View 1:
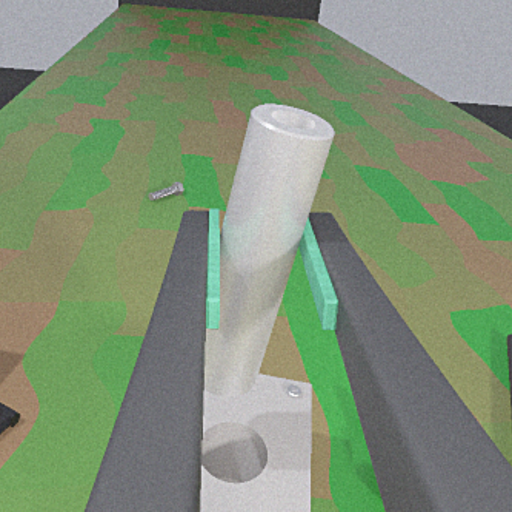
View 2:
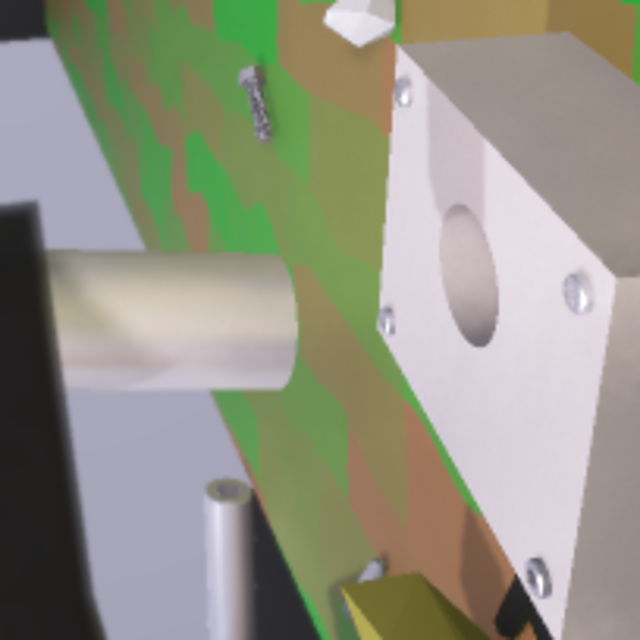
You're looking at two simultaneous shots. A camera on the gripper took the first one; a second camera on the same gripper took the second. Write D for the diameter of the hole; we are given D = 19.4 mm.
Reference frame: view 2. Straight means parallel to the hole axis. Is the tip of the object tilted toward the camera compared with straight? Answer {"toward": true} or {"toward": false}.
{"toward": false}
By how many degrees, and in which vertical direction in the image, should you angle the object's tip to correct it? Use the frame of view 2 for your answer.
5° up
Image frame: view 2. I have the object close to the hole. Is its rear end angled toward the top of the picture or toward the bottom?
Top
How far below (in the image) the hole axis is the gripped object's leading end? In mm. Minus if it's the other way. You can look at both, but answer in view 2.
4
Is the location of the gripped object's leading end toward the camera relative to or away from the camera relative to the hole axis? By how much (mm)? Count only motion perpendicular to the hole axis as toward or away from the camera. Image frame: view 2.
Away, 4 mm
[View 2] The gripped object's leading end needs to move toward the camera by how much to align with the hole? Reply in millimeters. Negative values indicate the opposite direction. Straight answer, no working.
4
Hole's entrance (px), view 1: [232, 450]
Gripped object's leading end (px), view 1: [222, 367]
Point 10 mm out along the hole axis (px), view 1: [236, 422]
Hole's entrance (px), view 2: [467, 274]
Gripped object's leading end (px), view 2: [274, 320]
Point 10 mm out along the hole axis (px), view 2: [395, 280]
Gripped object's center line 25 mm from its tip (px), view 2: [96, 318]
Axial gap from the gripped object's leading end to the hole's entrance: 26 mm
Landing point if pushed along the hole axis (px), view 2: [462, 305]
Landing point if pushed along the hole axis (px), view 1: [213, 445]
